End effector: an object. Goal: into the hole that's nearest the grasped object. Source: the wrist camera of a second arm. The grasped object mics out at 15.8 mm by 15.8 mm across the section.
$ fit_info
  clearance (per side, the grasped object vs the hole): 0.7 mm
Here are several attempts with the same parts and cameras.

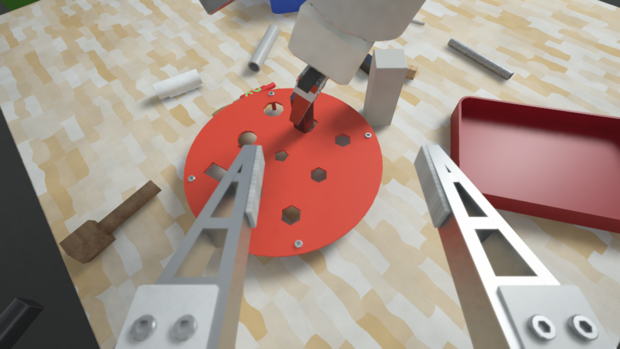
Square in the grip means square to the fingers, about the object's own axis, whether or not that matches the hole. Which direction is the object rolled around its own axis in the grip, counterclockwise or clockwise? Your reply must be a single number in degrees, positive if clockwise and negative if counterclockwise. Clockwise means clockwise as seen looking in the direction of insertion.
8
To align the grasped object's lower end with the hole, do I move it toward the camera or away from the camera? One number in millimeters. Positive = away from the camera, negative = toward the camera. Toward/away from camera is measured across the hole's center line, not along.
4
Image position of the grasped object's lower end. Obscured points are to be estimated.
[303, 124]

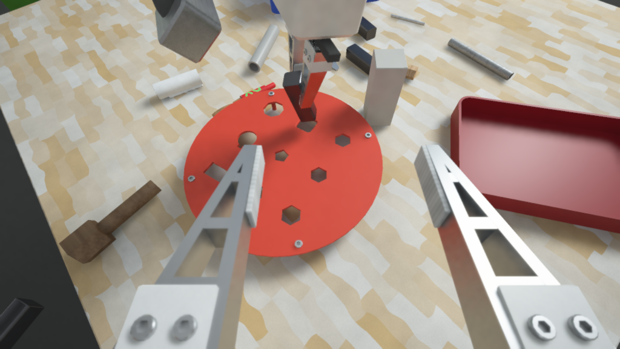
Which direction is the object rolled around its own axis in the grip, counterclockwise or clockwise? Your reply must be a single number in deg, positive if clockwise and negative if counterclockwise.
26
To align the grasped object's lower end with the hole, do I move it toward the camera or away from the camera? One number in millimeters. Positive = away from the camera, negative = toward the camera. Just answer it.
2
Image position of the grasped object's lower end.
[308, 115]

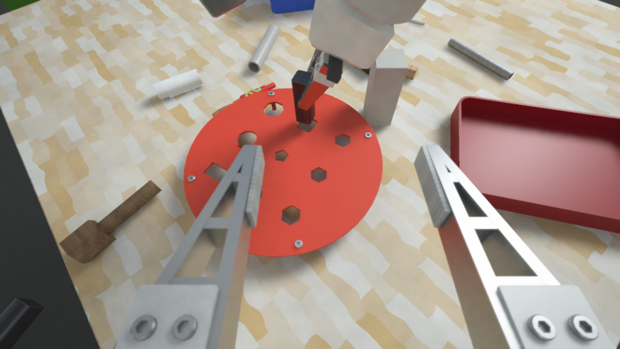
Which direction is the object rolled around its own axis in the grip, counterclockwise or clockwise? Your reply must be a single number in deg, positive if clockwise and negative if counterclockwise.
16
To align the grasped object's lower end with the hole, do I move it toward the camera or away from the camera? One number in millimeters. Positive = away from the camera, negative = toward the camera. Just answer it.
0
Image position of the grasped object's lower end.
[305, 117]

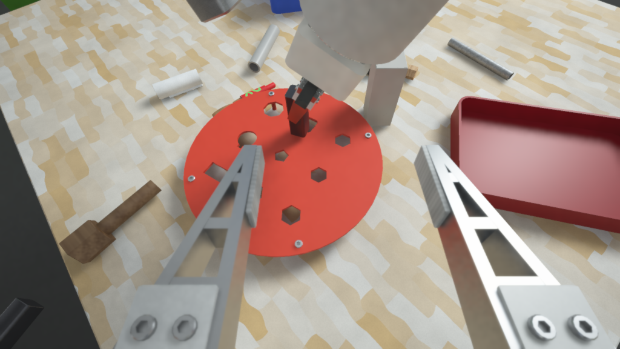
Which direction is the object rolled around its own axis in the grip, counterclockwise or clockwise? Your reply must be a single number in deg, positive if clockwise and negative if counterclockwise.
-4
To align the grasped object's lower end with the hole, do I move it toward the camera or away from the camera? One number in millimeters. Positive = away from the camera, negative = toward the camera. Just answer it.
11
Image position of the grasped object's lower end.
[300, 130]
